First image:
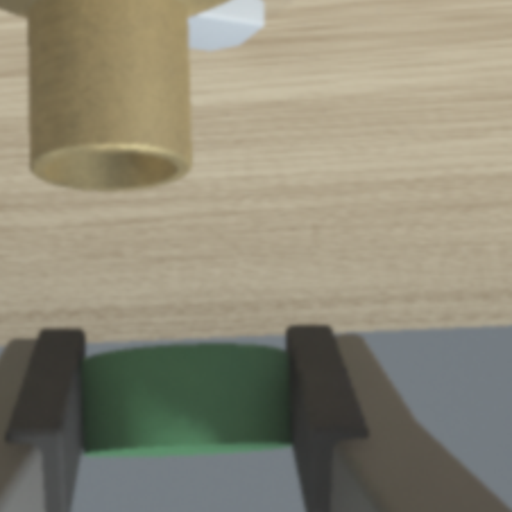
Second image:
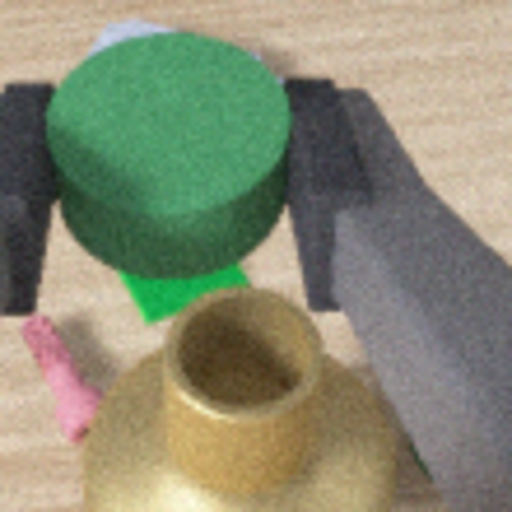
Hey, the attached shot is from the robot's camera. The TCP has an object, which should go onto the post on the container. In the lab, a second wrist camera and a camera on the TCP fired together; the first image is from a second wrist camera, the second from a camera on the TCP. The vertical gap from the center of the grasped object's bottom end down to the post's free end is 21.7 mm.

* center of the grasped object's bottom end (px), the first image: (184, 357)
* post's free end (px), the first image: (111, 171)
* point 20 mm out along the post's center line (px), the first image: (114, 337)
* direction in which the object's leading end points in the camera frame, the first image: [-0.04, -0.99, 0.11]
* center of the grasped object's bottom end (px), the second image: (172, 187)
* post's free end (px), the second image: (243, 350)
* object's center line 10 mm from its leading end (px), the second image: (168, 127)
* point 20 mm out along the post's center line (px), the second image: (247, 250)
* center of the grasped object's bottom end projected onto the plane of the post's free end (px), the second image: (175, 299)
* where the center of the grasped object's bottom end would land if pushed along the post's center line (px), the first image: (179, 186)
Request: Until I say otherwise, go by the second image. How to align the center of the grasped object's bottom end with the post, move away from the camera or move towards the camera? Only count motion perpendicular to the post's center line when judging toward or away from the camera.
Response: towards
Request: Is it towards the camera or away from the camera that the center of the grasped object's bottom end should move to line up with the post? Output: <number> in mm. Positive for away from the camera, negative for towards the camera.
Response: -7
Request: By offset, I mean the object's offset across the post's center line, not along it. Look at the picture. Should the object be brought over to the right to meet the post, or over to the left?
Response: right
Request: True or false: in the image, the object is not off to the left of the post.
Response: False
